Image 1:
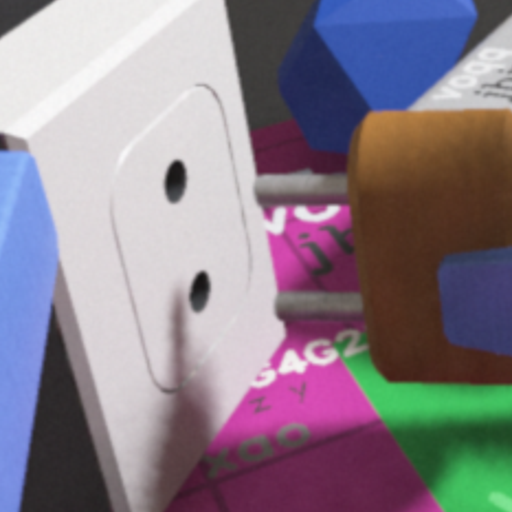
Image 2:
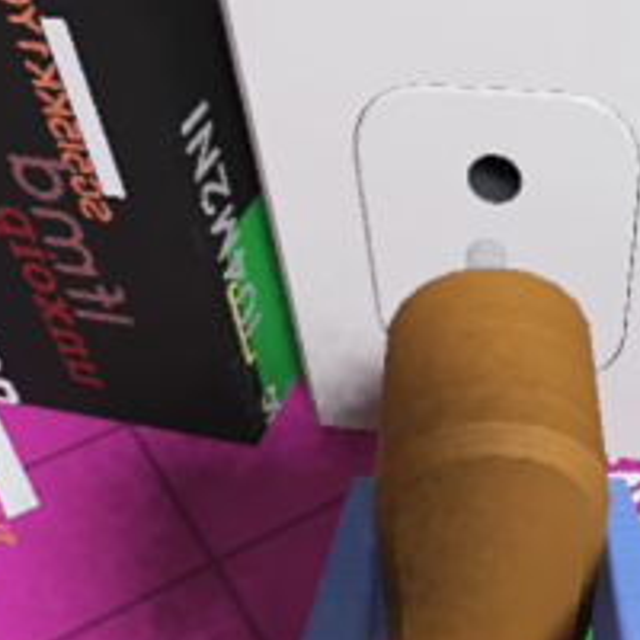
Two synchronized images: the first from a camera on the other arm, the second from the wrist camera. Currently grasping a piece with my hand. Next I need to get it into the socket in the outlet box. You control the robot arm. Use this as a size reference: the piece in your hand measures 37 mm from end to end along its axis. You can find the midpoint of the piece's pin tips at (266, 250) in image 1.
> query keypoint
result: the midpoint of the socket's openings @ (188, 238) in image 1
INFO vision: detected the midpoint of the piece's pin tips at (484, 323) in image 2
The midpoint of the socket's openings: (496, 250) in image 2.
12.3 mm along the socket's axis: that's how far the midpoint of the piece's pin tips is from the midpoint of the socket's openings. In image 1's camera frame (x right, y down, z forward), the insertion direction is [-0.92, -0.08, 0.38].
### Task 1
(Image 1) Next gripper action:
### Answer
Tilt the piece's rear end 7 degrees down in the image and 9 degrees closer to the camera, pivoting on its tip. Roll it 2 degrees counterclockwise, as seen from its rear end. Move the piece 1.2 mm closer to the camera. Then guide it straight in.
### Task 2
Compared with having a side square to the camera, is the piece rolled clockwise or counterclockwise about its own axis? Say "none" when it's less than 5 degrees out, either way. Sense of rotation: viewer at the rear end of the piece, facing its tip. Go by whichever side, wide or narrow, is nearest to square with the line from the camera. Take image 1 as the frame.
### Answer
Counterclockwise
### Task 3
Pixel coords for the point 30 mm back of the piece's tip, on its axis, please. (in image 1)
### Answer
(475, 250)
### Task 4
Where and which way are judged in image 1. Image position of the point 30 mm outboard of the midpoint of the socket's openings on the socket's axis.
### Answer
(378, 261)
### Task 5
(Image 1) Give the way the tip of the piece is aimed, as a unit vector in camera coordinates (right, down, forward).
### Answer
[-0.97, 0.02, 0.22]
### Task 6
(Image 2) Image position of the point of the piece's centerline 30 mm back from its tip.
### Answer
(488, 532)
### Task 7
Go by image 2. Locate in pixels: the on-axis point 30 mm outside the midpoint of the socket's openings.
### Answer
(445, 428)
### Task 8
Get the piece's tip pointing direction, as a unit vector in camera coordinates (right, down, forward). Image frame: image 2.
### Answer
[0.00, -0.75, 0.66]
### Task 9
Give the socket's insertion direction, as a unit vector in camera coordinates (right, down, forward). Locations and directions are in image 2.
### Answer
[0.19, -0.75, 0.63]
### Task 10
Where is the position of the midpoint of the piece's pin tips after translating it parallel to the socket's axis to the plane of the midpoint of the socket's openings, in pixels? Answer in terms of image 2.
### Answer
(502, 257)
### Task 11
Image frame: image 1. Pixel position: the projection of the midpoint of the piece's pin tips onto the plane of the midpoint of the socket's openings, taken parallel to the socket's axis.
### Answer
(192, 241)
